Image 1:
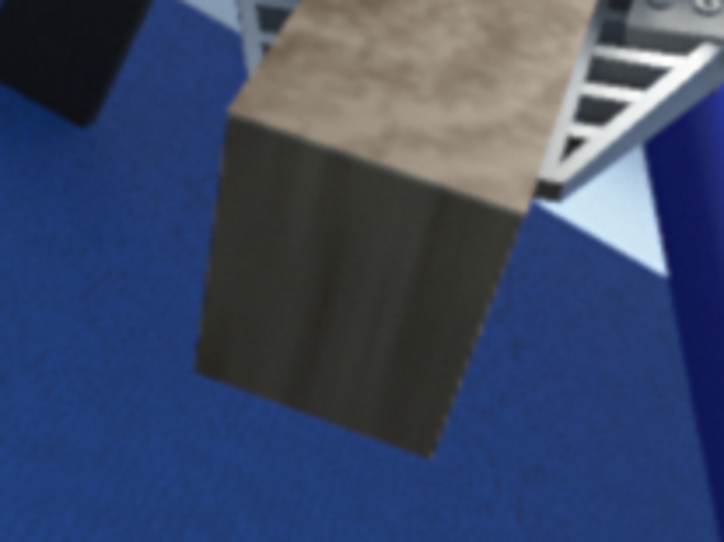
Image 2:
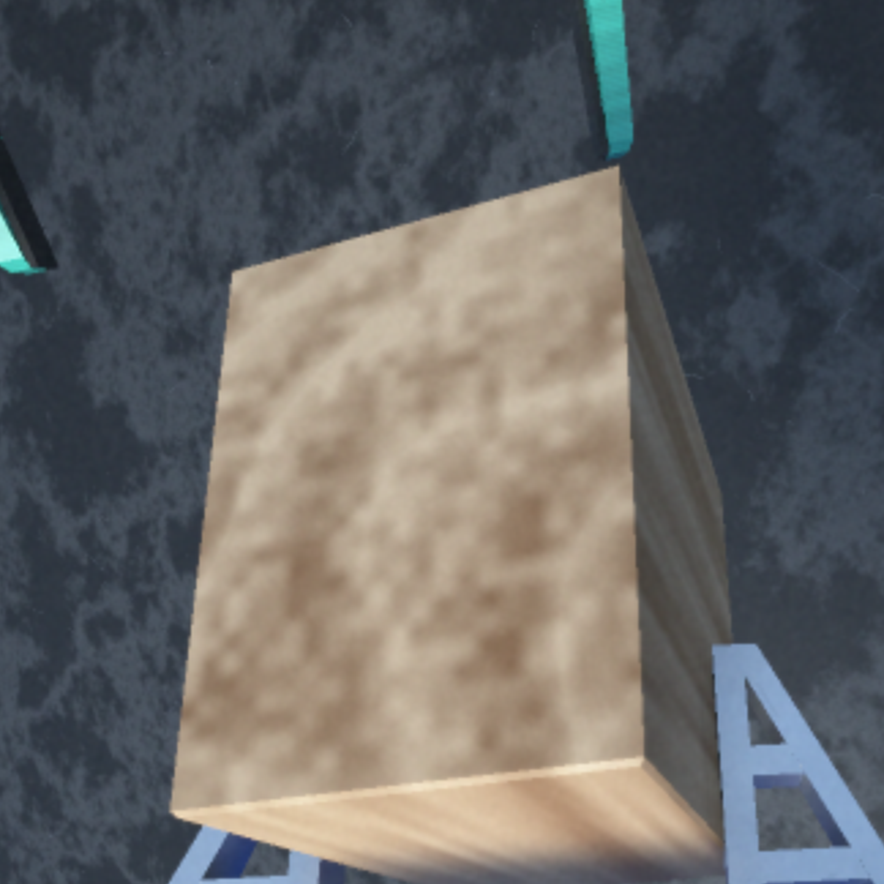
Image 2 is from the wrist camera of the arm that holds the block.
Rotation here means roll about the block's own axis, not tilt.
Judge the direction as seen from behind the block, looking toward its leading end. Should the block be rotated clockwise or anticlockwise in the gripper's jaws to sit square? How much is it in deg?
Clockwise, 11°
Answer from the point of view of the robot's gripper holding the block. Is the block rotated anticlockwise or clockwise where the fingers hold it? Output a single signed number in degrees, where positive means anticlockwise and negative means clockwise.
11
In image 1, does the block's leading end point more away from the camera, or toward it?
Toward
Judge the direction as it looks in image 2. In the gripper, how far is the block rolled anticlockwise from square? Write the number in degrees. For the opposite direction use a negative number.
11
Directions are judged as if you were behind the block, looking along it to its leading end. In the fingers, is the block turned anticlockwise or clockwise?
Anticlockwise
